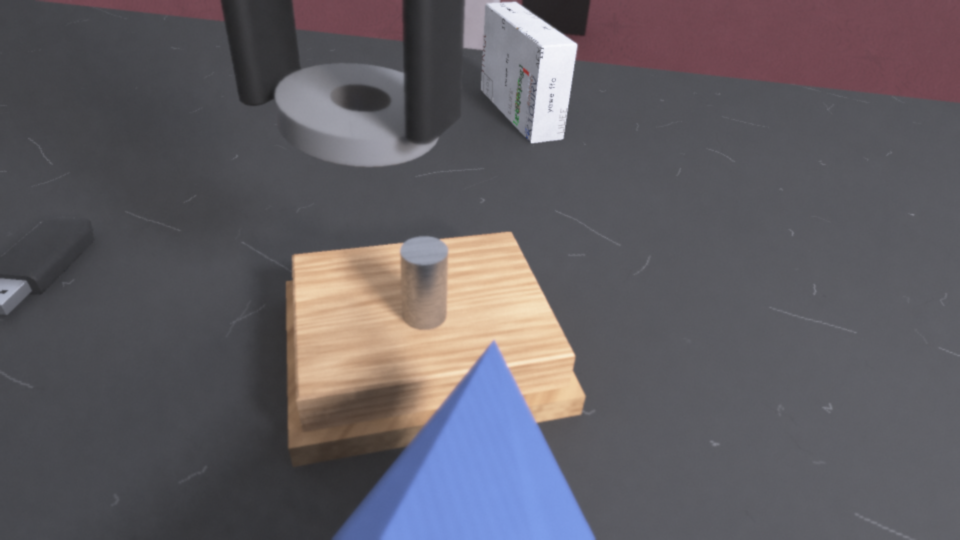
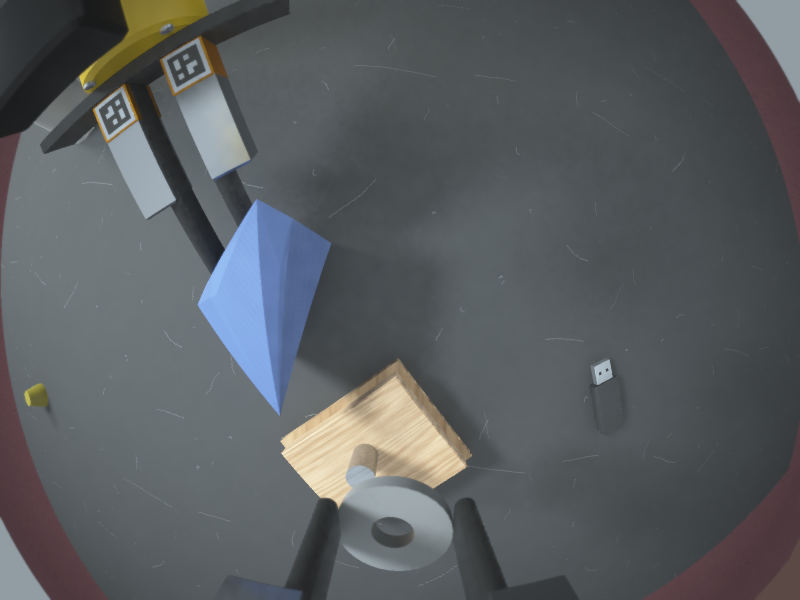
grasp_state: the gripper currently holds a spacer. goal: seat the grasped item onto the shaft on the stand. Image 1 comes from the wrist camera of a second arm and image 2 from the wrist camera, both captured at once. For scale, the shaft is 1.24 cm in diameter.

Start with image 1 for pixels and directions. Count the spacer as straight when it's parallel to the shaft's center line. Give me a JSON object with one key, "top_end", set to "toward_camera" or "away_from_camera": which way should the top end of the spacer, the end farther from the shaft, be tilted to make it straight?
{"top_end": "away_from_camera"}
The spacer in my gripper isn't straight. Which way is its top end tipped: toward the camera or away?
Toward the camera.
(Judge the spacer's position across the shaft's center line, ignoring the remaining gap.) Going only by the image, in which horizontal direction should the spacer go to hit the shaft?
Rightward
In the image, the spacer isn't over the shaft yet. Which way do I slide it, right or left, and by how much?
Right, 14 mm
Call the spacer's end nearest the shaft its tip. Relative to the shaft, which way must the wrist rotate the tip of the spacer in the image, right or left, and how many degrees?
Right, 6 degrees
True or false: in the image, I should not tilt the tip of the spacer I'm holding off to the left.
True
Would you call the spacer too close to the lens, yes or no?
No
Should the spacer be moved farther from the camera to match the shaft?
No
